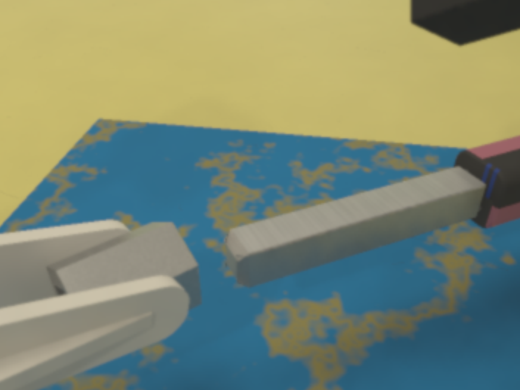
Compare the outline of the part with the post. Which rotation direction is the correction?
Clockwise
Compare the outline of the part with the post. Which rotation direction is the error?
Counterclockwise
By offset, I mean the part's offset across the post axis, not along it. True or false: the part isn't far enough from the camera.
False
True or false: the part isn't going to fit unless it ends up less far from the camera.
True
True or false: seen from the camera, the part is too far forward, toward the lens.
False
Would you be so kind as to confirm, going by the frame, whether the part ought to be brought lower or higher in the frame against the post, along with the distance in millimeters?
Lower, 3.0 mm
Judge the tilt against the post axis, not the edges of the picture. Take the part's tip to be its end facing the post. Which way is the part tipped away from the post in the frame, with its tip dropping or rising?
rising
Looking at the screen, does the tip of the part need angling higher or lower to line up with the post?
Lower
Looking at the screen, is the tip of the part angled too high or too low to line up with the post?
Too high
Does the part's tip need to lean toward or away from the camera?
It needs to lean toward the camera.
